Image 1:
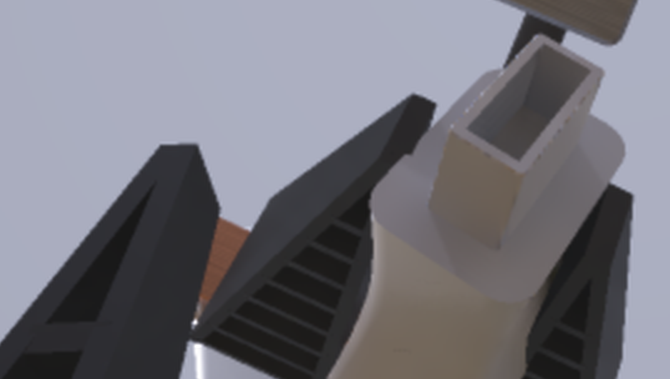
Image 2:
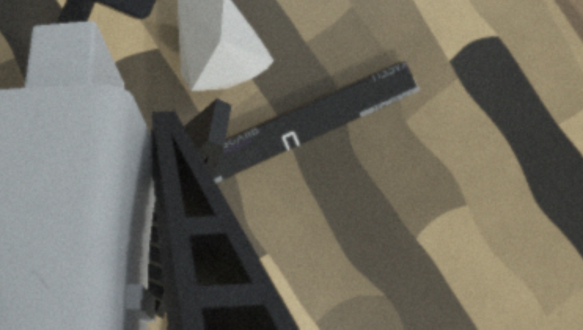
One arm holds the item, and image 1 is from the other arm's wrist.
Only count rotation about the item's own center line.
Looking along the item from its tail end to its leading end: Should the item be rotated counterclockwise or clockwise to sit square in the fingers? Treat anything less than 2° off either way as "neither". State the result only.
clockwise
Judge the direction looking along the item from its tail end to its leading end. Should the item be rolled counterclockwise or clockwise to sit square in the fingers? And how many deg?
13.3° clockwise
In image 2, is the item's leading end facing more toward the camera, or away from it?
away
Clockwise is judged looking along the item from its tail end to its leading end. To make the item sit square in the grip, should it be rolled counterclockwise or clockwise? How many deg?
13.3° clockwise
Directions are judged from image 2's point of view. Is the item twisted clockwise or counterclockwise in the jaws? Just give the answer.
counterclockwise
